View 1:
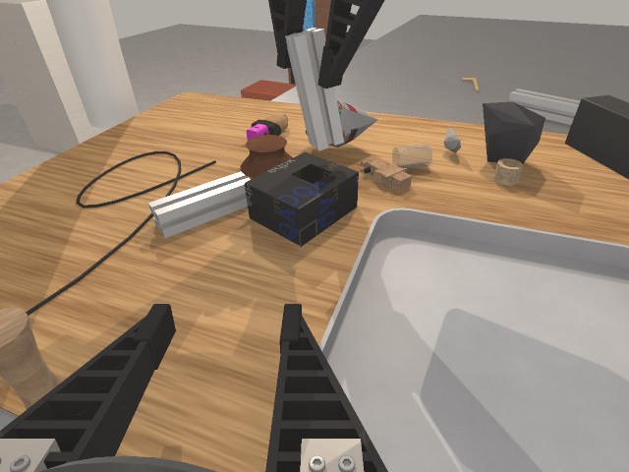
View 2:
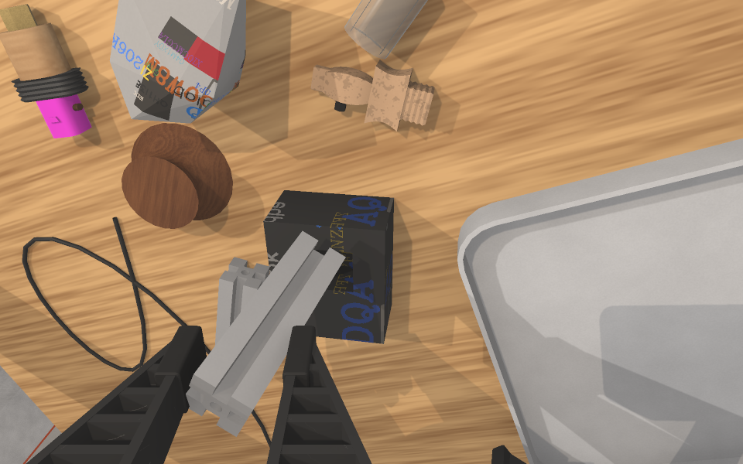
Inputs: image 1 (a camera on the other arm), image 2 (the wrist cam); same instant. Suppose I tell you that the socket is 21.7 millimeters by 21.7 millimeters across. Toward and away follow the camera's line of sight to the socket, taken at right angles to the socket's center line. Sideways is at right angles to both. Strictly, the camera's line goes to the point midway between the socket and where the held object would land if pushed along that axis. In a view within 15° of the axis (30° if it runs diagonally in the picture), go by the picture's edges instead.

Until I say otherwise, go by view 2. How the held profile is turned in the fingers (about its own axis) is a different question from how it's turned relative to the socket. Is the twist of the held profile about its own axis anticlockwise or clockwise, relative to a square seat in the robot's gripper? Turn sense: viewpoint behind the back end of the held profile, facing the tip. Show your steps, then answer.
Across its tip, its midline runs from (294, 246) to (336, 272)
Square in the fingers, that would run from (293, 254) to (338, 264)
So it's rolled about 25° clockwise
=> clockwise
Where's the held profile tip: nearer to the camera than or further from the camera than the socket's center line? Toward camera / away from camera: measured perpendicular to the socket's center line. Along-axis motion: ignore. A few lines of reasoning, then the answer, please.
View 2: tip at (315, 259), socket at (329, 270)
View 1: tip at (326, 142), socket at (311, 173)
Let g be the gap along the axis, d the offset away from view 2's camera, and s the offset to the right in view 2
s ≈ -7.3 mm
In view 2 it looks -2.3 mm out along the axis: 0.61 g + 0.79 d + 0.02 s = -2.3
In view 1 it looks 21.8 mm out along the axis: 0.88 g - 0.21 d - 0.43 s = 21.8
Solving: g = 17.4 mm, d = -16.1 mm
=> nearer
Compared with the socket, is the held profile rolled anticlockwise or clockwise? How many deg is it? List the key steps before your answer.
Across its tip, its midline runs from (294, 246) to (336, 272)
Matched to the socket, that would run from (293, 255) to (338, 264)
So it's rolled about 27° clockwise
=> 27 degrees clockwise
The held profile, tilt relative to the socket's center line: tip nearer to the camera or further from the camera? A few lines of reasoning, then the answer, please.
If it were straight, the held profile would be seen about 37° from end-on
It's seen about 46° from end-on
Its back end leans 46 - 37 = 9° further from the camera, so its tip points nearer to the camera
=> nearer
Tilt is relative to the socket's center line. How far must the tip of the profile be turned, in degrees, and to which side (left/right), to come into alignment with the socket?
7 degrees, left
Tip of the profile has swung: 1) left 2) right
2
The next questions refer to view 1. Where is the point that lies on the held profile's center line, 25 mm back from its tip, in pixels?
(319, 109)
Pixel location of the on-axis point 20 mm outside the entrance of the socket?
(311, 148)
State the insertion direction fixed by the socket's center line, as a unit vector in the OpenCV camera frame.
[0.02, 0.79, 0.61]
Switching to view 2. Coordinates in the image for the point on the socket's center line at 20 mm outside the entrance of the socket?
(318, 298)
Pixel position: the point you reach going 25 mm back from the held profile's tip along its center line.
(288, 299)
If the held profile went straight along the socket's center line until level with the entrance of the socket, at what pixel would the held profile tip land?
(325, 237)
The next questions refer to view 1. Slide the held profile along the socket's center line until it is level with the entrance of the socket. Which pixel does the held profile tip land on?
(326, 164)
